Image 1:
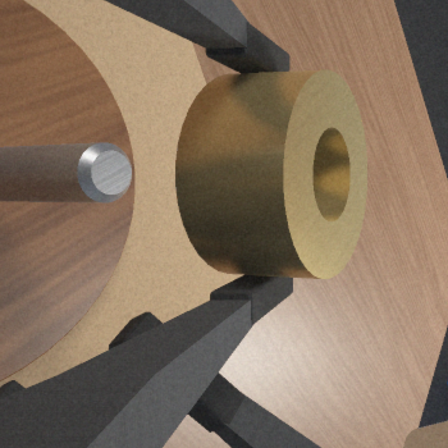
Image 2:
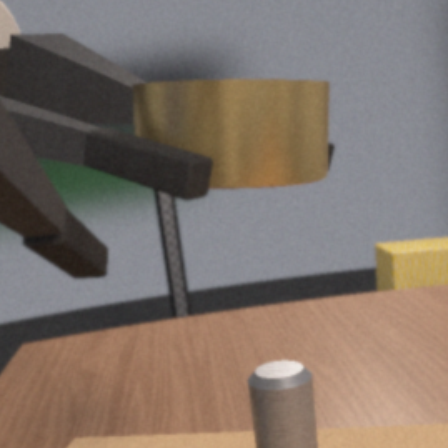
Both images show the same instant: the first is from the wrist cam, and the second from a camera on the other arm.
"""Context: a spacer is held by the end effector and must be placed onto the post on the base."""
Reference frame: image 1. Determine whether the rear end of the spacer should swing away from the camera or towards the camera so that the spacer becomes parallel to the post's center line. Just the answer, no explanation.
towards
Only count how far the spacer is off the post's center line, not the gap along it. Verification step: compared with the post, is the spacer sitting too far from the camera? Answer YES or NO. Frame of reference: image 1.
NO
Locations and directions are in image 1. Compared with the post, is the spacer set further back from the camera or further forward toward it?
Further forward
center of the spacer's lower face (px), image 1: (240, 174)
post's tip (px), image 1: (111, 172)
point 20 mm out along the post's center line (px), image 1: (173, 171)
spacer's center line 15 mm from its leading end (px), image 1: (307, 174)
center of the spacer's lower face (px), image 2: (231, 174)
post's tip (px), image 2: (279, 369)
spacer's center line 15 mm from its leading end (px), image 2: (231, 105)
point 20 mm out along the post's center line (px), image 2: (269, 283)
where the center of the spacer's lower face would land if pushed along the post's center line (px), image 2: (255, 367)
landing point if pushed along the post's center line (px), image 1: (88, 175)
